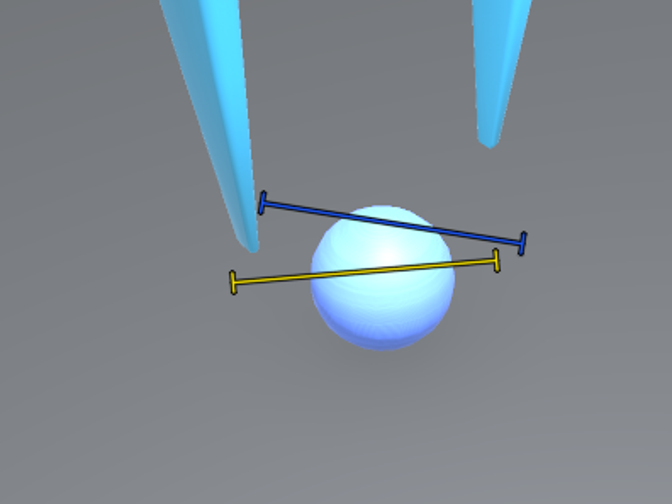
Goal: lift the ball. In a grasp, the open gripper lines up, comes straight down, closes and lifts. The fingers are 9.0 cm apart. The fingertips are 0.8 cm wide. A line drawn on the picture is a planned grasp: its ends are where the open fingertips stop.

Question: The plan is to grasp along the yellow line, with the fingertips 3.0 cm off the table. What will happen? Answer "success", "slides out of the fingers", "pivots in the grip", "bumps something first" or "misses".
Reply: success
